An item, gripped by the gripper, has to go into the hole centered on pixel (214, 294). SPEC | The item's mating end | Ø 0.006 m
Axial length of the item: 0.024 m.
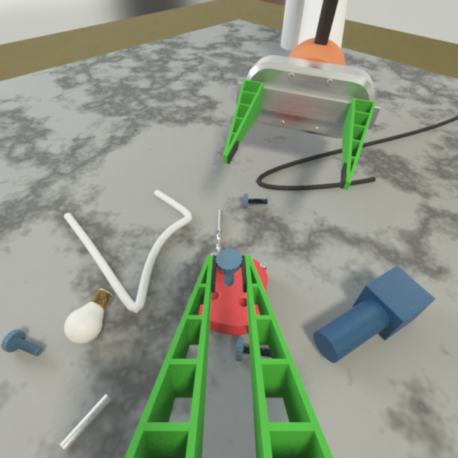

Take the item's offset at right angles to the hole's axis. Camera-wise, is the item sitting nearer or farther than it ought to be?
nearer
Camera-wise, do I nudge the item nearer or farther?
farther
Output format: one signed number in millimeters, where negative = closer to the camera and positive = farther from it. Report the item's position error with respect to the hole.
-14
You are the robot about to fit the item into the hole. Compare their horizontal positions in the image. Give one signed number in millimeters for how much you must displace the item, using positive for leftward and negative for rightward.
+10 mm
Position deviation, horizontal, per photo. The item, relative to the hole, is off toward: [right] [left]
Right
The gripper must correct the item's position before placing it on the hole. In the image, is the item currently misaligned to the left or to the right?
To the right
